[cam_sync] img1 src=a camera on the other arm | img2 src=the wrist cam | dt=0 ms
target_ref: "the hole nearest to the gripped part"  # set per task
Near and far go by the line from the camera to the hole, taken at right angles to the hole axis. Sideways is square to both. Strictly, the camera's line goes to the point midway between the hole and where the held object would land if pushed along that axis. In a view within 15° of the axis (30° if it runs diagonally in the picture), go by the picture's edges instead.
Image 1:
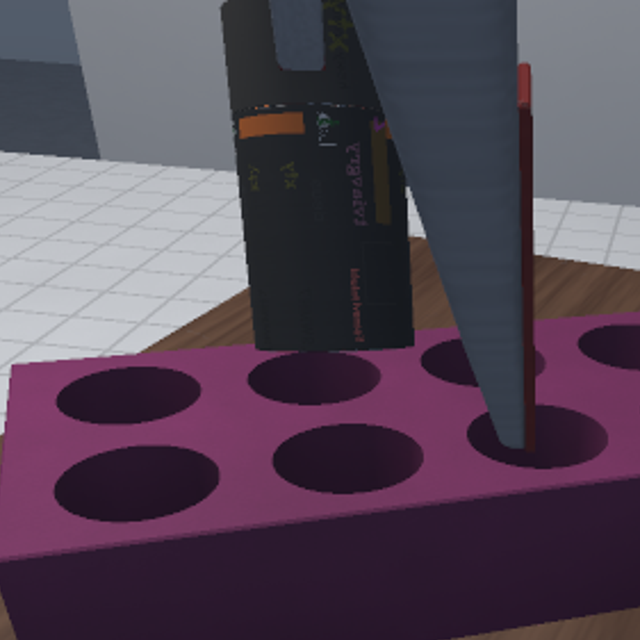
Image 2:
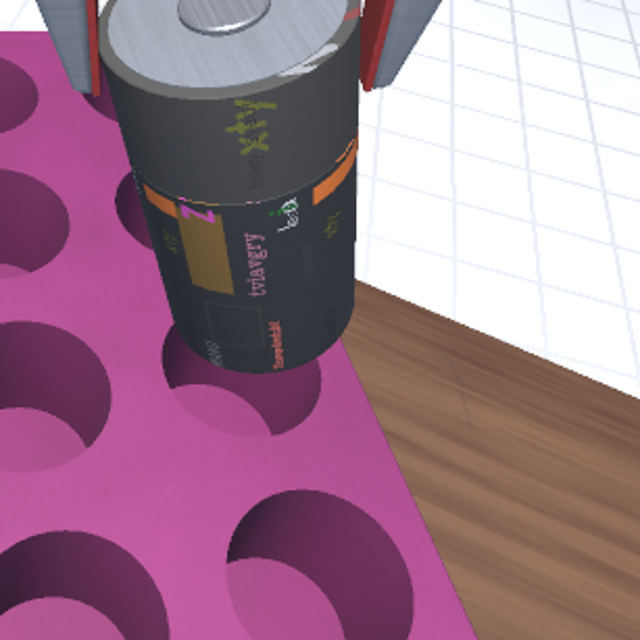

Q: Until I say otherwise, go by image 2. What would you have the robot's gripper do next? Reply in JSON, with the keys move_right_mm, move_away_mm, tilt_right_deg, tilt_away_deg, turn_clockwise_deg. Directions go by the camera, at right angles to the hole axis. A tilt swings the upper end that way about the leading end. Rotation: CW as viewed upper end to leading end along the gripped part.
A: {"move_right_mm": 1.9, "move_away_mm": 1.9, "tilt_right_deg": 17, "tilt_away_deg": 9, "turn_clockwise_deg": 0}
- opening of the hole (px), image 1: (348, 456)
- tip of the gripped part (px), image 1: (336, 348)
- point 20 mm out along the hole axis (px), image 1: (341, 370)
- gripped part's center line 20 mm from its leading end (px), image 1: (328, 245)
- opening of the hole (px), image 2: (242, 364)
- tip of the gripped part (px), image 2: (261, 296)
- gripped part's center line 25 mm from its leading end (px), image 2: (249, 204)
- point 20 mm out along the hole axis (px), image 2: (268, 306)
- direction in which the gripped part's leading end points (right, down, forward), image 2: [0.18, 0.61, 0.77]
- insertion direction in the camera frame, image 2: [-0.15, 0.63, 0.76]
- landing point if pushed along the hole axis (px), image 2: (230, 367)
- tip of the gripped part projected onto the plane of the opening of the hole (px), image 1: (344, 451)
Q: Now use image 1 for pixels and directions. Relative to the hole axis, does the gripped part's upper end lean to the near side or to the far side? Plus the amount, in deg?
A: far side, 19 degrees
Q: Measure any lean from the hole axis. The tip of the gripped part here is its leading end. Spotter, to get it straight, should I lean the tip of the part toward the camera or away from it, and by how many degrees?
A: Away from the camera, 19°
